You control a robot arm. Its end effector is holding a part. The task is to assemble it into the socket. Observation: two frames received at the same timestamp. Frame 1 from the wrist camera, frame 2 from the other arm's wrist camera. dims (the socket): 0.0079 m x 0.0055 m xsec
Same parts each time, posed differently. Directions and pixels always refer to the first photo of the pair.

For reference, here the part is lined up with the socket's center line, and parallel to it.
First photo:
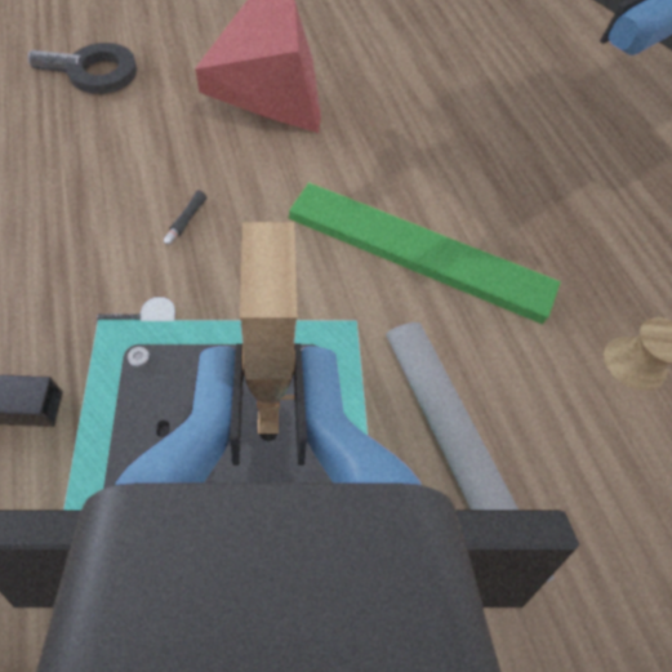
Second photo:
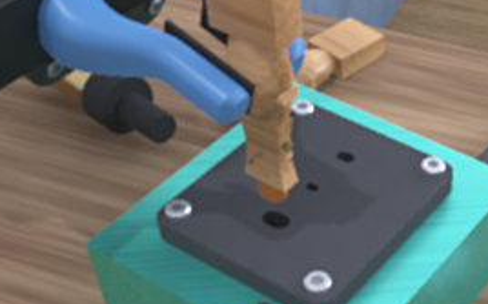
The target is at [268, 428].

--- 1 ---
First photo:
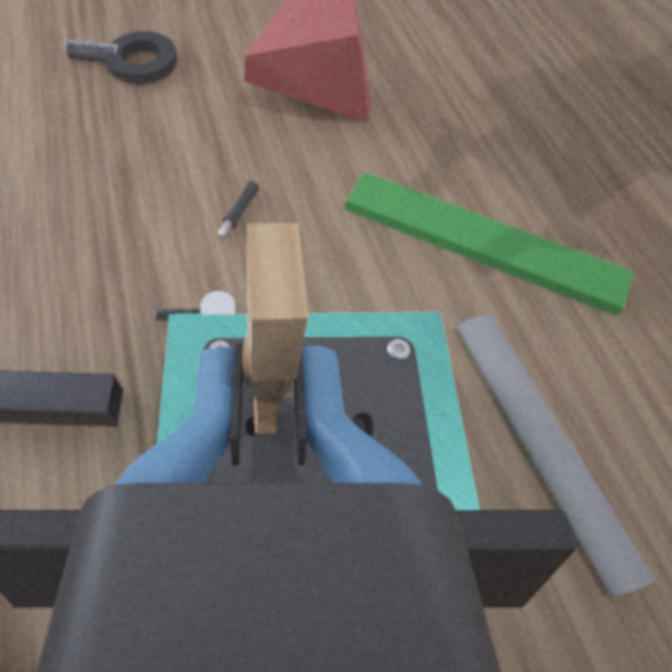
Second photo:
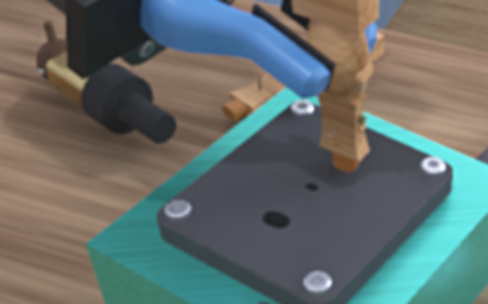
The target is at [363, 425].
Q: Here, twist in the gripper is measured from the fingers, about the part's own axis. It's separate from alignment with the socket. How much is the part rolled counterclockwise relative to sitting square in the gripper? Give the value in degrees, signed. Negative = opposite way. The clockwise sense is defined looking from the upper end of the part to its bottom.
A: 3

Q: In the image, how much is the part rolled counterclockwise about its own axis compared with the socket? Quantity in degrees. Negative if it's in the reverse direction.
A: 3

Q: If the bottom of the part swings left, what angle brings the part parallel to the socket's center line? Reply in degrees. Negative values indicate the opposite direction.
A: -2

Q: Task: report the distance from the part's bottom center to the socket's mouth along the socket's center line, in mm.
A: 0.6 mm

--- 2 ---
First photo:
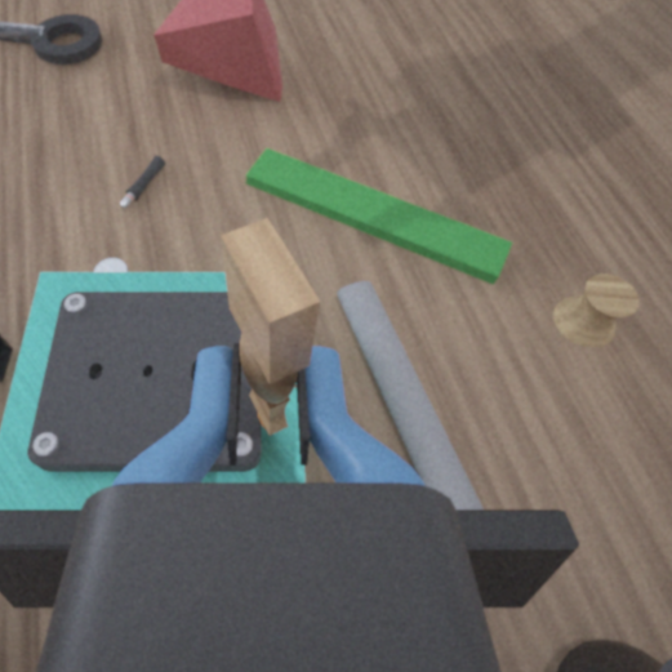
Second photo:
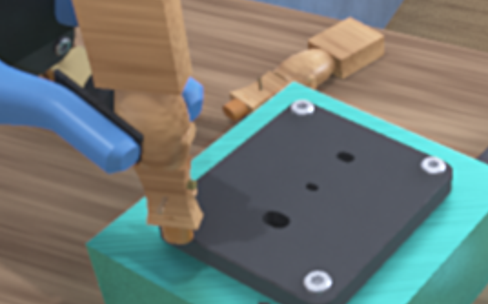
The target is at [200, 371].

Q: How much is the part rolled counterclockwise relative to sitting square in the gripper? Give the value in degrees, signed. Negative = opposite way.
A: 26

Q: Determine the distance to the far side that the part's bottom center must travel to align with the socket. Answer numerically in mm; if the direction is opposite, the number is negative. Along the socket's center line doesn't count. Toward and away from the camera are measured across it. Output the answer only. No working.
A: 18.3

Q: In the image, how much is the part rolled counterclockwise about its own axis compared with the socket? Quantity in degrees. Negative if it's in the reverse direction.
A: 26

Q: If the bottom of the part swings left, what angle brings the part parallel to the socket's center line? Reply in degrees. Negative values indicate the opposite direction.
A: 0

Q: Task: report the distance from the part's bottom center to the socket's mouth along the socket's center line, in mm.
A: 1.5 mm

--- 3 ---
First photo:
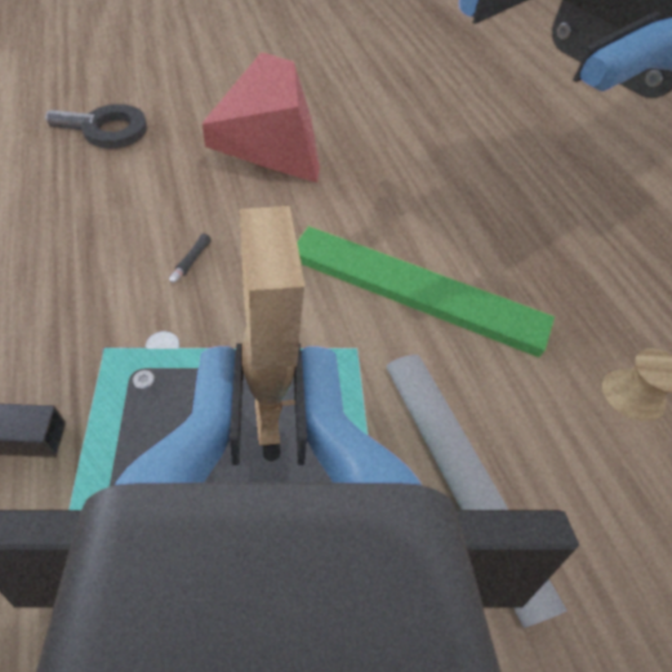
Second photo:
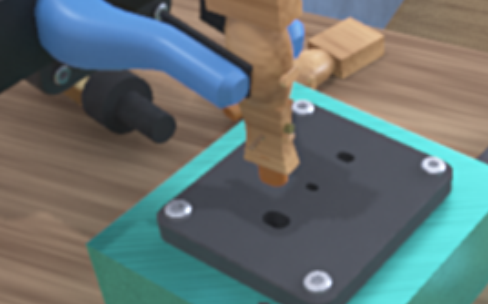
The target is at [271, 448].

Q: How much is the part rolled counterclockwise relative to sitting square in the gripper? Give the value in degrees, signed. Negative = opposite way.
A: 6

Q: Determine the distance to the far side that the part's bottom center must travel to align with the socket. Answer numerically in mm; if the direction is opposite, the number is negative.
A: 0.5

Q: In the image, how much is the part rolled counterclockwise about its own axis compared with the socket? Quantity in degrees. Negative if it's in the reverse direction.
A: 6

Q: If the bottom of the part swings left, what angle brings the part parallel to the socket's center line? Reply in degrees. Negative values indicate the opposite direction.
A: -1

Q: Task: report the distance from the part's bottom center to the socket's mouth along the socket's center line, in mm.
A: 12.8 mm

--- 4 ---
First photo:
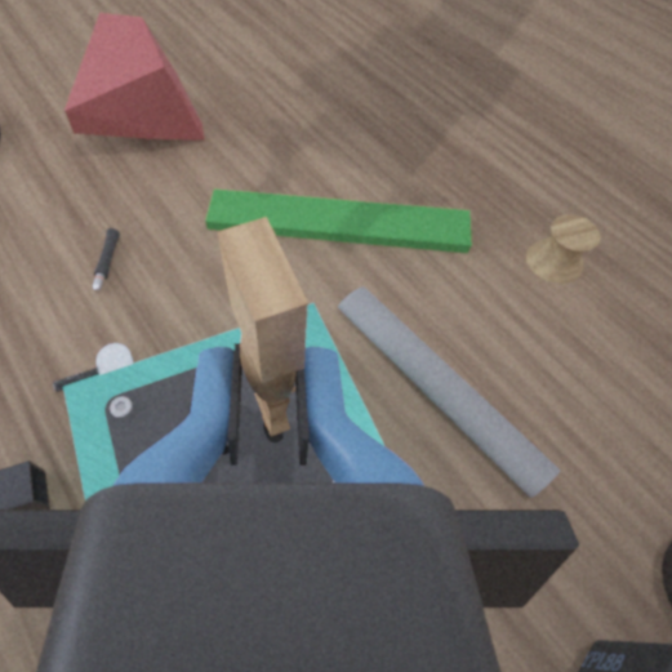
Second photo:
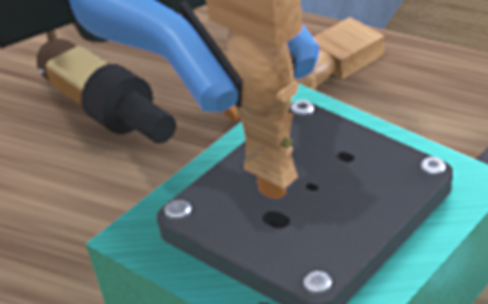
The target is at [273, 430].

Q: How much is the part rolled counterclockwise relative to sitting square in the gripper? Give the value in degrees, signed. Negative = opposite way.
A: 20

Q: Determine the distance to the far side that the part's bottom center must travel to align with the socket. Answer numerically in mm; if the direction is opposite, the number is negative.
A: 0.1

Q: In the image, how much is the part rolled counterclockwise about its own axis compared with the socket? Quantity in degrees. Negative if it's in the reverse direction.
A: 0

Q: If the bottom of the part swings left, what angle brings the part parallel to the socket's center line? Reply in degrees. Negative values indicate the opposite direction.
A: 0

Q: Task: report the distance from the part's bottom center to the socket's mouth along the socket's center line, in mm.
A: 10.0 mm

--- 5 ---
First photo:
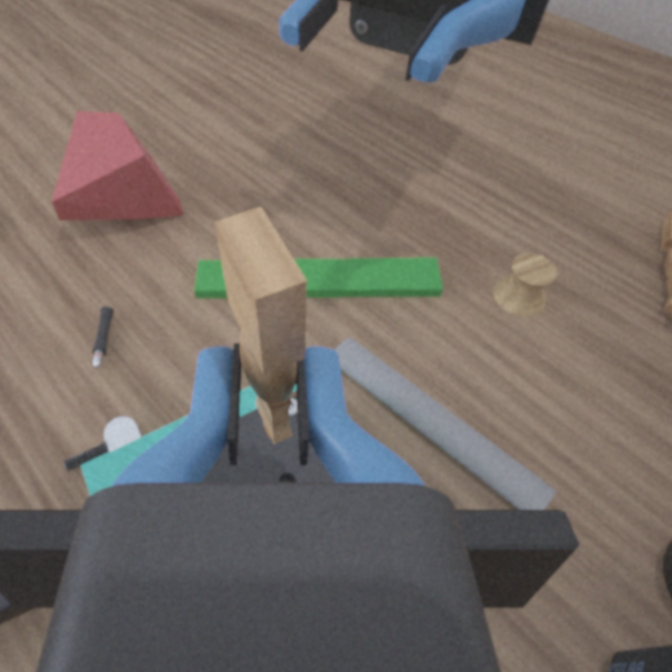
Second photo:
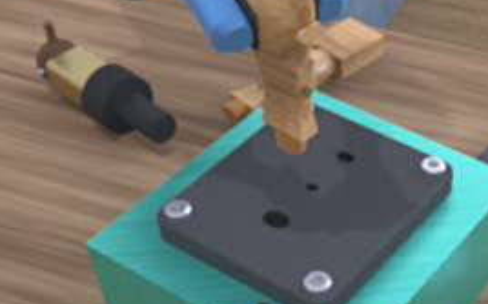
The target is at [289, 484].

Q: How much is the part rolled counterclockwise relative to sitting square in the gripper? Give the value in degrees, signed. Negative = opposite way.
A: 23

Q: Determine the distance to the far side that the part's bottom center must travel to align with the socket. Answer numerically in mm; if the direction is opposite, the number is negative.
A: -6.5

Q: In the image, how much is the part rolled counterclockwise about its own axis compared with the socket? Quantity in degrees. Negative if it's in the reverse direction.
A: -4

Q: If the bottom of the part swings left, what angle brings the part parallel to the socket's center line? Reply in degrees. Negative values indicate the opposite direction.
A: 0

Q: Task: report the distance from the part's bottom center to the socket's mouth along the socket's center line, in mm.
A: 27.6 mm
